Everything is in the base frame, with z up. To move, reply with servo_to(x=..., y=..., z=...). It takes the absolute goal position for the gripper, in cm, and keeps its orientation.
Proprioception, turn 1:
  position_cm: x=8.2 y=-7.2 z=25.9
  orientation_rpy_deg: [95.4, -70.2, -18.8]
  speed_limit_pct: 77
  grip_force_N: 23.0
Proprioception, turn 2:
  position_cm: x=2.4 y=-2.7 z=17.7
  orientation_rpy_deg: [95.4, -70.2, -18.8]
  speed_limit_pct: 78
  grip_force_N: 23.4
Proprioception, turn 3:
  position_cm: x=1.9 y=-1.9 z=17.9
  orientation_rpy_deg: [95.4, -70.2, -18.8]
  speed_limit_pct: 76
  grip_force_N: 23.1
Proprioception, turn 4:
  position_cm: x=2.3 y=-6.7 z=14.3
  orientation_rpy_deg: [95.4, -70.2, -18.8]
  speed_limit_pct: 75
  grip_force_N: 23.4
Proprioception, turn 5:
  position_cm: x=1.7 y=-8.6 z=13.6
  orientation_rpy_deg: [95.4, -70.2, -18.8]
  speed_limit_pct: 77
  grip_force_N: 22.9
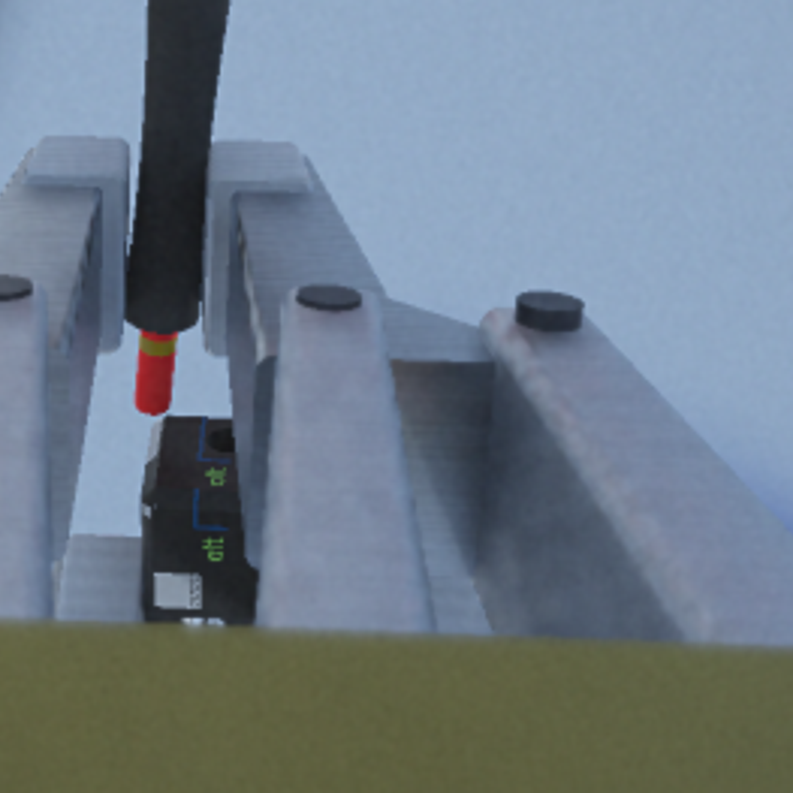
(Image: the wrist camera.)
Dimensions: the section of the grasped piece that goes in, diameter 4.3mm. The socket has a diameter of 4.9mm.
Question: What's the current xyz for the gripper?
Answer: x=1.7 y=-8.6 z=13.6
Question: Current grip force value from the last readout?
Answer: 22.9 N
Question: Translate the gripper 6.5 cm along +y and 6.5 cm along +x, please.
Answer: servo_to(x=8.2, y=-2.1, z=13.6)
